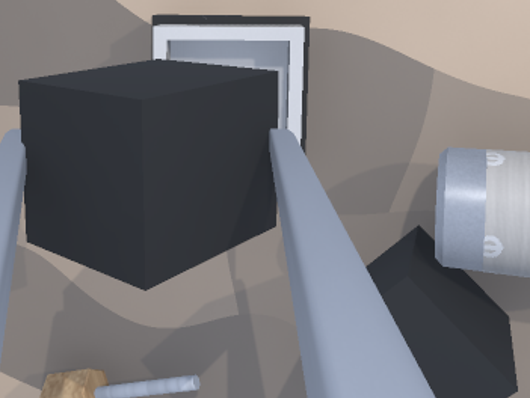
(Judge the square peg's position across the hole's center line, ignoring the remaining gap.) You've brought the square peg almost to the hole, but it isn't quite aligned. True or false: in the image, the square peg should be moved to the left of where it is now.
False
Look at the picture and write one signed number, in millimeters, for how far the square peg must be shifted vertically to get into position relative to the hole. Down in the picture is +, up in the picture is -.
-2.3 mm
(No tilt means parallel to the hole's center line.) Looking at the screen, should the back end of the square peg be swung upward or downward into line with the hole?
upward
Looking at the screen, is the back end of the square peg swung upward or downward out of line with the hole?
downward
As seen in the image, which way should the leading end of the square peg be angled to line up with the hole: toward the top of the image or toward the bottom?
bottom
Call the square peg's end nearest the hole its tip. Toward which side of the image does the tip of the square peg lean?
Right
